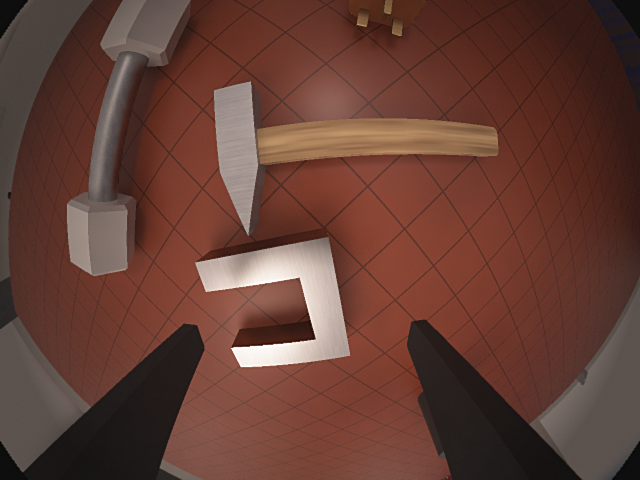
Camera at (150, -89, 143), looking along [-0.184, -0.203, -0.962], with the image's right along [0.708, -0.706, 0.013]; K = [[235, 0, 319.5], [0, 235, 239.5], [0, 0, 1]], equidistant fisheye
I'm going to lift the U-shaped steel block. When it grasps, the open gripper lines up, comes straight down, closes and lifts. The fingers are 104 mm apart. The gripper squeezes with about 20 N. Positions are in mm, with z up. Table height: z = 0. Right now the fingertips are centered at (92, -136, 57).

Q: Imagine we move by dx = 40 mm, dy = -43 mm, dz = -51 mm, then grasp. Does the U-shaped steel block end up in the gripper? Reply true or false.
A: false

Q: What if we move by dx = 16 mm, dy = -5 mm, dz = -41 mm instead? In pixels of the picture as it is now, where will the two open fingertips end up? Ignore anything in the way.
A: (245, 289) and (410, 282)

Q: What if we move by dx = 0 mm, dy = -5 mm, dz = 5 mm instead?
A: (205, 348) and (417, 344)

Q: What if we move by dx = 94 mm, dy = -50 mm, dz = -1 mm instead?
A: (412, 282) and (550, 263)

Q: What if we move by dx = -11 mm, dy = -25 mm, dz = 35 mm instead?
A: (209, 423) and (437, 415)
